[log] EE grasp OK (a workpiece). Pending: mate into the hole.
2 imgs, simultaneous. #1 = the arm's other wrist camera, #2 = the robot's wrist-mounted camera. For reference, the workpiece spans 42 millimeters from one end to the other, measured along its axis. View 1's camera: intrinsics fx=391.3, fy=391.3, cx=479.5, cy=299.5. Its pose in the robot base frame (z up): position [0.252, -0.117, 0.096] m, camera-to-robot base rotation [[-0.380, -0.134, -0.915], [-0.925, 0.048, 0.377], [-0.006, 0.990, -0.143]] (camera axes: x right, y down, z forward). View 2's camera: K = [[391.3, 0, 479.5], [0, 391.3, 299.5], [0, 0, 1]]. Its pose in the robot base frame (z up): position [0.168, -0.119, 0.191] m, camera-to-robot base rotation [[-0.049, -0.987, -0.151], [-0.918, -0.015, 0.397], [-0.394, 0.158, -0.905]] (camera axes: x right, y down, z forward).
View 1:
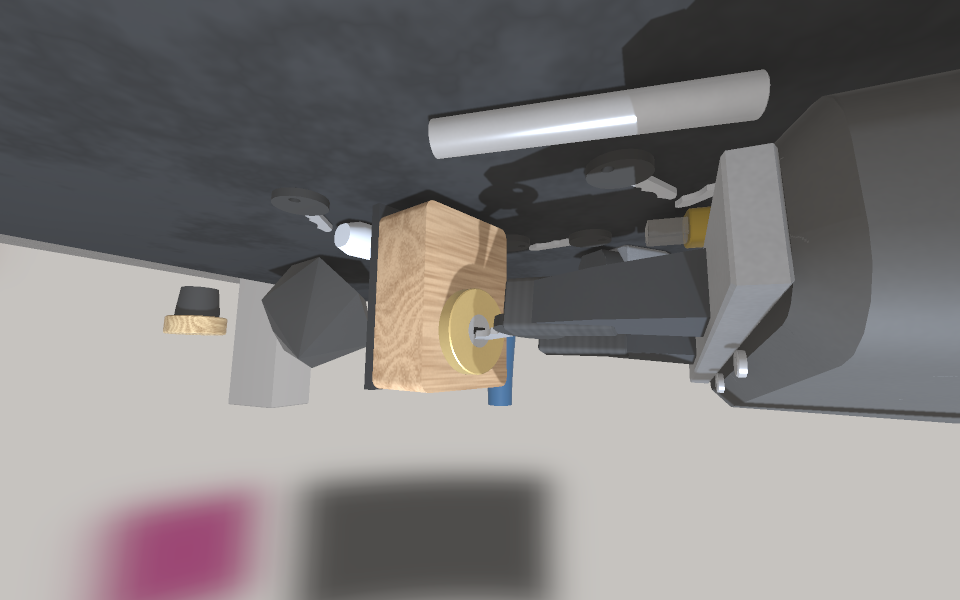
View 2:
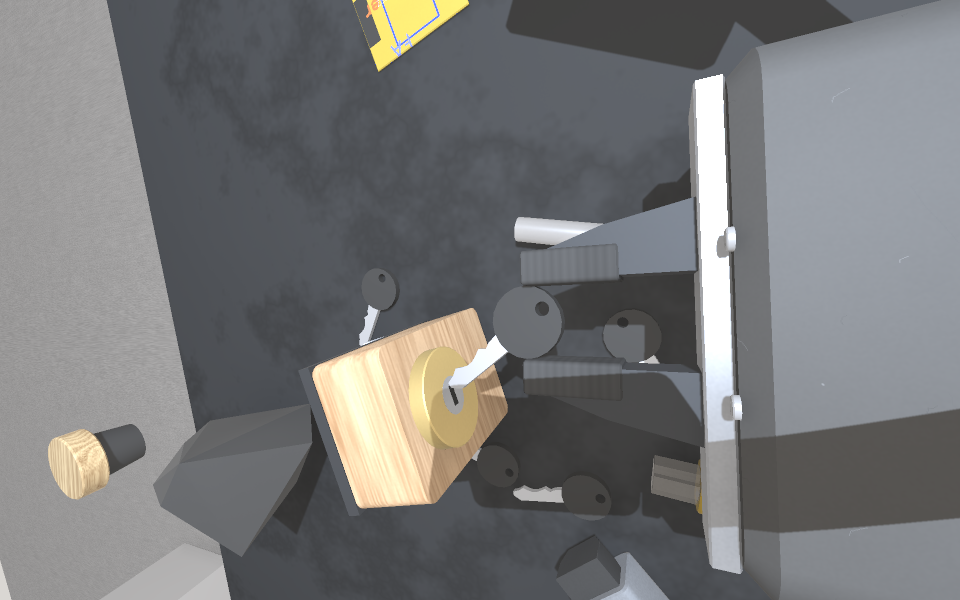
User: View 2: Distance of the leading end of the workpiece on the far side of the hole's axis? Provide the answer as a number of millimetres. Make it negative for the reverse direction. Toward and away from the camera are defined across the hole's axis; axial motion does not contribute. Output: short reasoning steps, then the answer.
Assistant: View 2: tip at (451, 384), hole at (453, 394)
View 1: tip at (476, 336), hole at (479, 330)
Let g be the gap along the axis, d the offset away from view 2's camera, and s the offset downward in view 2
s ≈ -3.1 mm
In view 2 it looks 0.0 mm out along the axis: 0.85 g + 0.53 d + 0.01 s = 0.0
In view 1 it looks 1.8 mm across the axis (down is positive): -0.94 d + 0.33 s = 1.8
Solving: g = 1.9 mm, d = -3.0 mm
Answer: -3.0
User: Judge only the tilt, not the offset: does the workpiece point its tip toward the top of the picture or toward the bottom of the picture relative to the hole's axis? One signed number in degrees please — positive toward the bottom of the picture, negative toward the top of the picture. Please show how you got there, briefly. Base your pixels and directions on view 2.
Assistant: Tip at (451, 384)
30 mm back along its center line: (522, 326)
If it were straight, that would be at (541, 364)
The difference has a component of 41.4 px toward the top of the picture
At about 3.61 px/mm, that's 41.4 / 3.61 = 11.5 mm
Its rear end leans asin(11.5 / 30) = 23° that way, so its tip points toward the bottom of the picture
Answer: 23
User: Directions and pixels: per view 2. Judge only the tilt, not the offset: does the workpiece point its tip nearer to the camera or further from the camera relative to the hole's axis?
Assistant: Further
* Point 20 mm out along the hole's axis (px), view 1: (525, 328)
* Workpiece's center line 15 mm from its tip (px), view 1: (498, 332)
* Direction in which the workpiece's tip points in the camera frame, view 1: [-0.47, 0.16, 0.87]
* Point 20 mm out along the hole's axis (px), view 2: (510, 382)
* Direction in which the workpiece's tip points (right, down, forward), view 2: [-0.69, 0.63, 0.37]
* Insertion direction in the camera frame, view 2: [-0.86, 0.28, 0.42]
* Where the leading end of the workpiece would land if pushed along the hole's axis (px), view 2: (446, 385)
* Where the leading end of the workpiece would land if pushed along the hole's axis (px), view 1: (472, 336)
